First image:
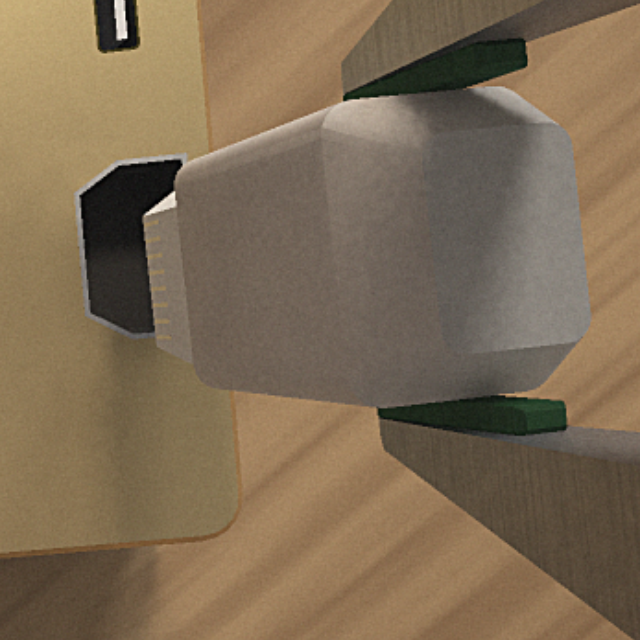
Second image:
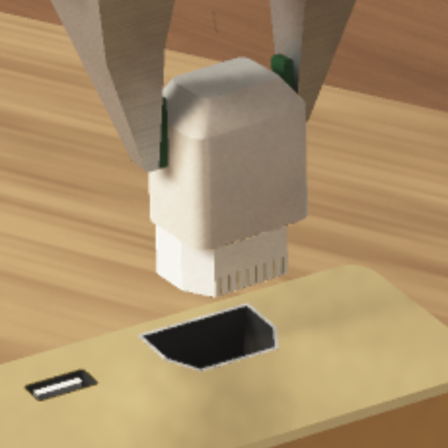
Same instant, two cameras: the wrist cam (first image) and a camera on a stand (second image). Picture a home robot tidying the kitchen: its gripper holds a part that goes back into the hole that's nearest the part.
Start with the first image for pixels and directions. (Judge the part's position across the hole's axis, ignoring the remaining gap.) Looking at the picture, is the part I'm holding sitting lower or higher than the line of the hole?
lower
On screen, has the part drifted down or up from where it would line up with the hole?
Down
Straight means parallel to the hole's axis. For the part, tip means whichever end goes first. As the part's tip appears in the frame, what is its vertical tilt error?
Tip tilted down
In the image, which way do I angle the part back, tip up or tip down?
Tip up
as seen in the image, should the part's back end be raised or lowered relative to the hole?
it should be lowered.
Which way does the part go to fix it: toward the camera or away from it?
Toward the camera, 3.2 mm.
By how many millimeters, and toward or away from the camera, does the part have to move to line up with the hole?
3.2 mm toward the camera.
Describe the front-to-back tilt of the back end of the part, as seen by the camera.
Leaning away from the camera
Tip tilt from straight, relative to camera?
6° toward the camera.
